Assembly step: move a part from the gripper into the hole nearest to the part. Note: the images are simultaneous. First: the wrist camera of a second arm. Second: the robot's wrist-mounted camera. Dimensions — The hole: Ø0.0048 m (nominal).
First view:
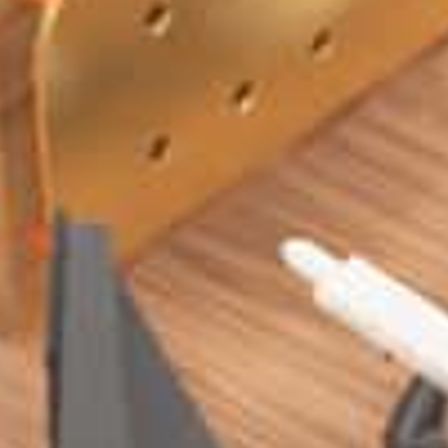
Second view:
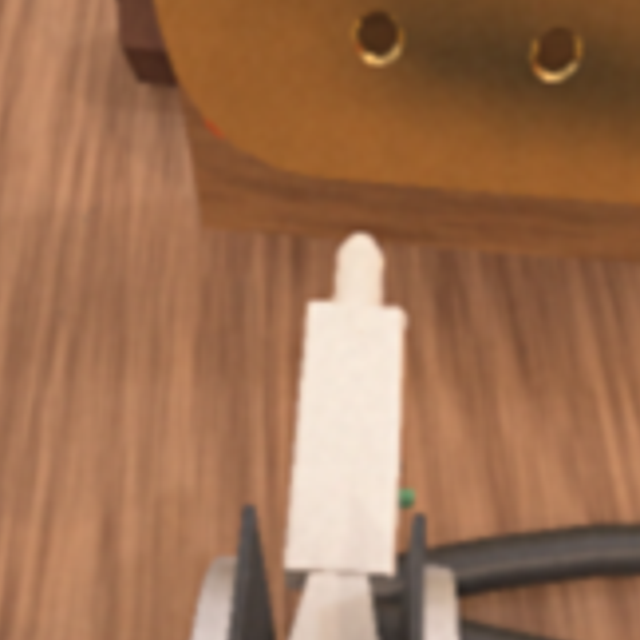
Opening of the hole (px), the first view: [160, 151]
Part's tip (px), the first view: [288, 247]
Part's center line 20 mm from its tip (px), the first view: [388, 314]
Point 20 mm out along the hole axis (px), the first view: [251, 207]
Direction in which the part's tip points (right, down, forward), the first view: [-0.70, -0.49, 0.52]
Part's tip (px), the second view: [361, 244]
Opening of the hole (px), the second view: [377, 37]
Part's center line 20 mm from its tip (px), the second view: [350, 410]
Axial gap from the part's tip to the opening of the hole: 28 mm
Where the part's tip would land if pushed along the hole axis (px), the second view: [371, 64]
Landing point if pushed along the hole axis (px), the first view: [158, 166]
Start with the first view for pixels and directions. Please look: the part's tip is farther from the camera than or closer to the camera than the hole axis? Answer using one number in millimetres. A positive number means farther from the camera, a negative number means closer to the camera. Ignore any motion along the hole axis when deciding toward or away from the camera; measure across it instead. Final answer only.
2
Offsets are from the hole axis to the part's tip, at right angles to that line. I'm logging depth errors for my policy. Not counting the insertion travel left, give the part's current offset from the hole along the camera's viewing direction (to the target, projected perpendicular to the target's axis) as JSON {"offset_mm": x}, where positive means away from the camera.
{"offset_mm": 2}
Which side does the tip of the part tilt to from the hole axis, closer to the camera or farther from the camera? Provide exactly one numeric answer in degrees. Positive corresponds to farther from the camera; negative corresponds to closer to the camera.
-1.5
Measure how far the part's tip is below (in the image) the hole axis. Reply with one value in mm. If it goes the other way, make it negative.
2
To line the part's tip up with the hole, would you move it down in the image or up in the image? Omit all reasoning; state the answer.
Up
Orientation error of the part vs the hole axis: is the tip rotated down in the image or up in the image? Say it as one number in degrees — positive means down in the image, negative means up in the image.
-1.7
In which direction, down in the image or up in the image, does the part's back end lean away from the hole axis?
Down
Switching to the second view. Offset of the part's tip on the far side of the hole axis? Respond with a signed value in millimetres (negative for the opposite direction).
3
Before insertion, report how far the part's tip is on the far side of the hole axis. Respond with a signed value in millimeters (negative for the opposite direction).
3
